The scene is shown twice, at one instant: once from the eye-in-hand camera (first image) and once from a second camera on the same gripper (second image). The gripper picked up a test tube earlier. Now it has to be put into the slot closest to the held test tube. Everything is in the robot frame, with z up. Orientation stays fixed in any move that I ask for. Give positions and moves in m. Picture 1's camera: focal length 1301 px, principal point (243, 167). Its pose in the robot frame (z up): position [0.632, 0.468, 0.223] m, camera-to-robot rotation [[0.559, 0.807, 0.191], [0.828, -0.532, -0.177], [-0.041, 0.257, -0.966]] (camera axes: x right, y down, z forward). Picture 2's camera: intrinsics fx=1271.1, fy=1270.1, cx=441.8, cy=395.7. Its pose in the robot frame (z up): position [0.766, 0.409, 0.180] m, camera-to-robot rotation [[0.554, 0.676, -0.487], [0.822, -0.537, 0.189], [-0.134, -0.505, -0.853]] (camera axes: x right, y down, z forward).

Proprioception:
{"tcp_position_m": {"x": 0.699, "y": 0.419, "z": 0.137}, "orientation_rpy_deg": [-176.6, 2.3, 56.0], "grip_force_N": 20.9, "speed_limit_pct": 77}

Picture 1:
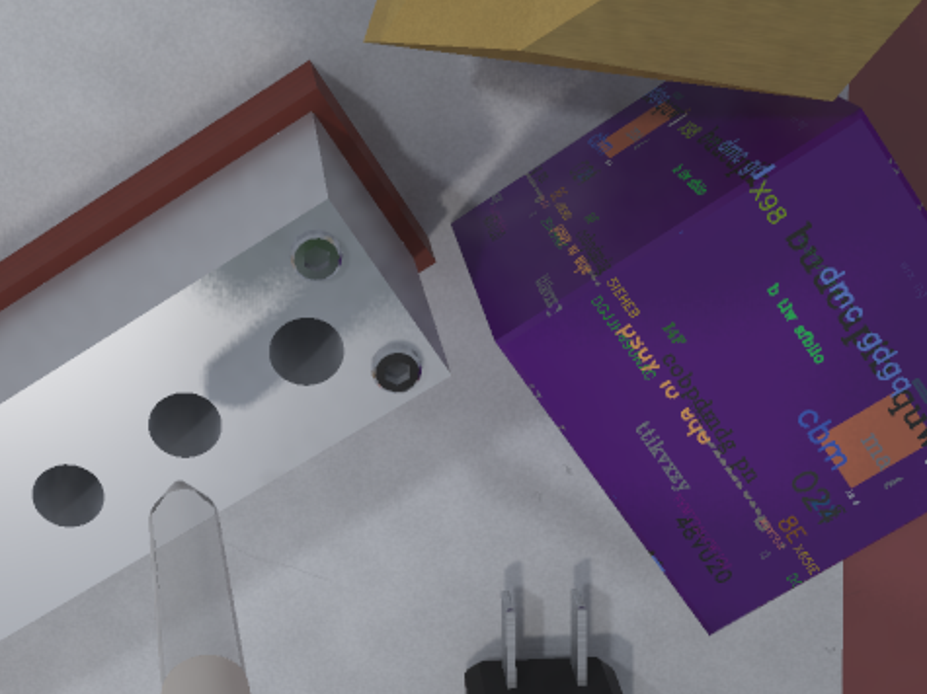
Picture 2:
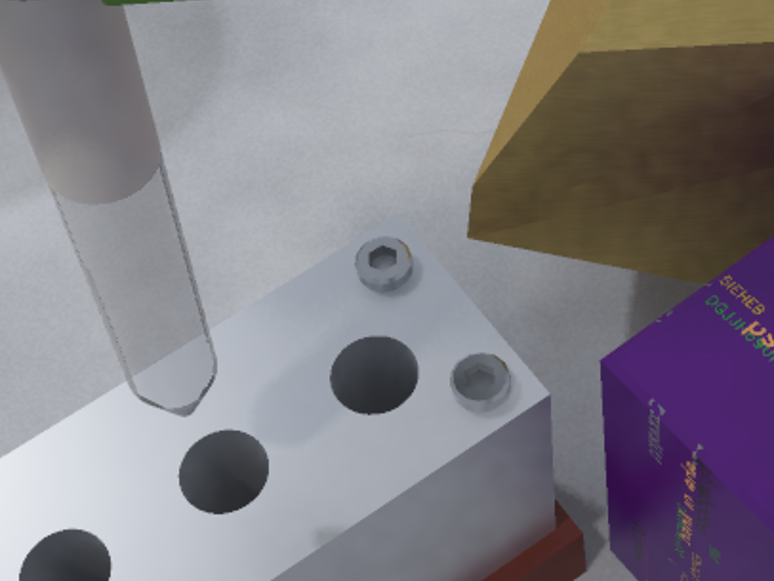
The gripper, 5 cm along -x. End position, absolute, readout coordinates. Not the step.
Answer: {"x": 0.649, "y": 0.419, "z": 0.137}

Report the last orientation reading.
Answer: [-176.6, 2.3, 56.0]

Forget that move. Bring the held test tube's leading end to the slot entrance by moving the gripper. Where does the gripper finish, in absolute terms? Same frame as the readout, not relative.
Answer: {"x": 0.698, "y": 0.419, "z": 0.121}
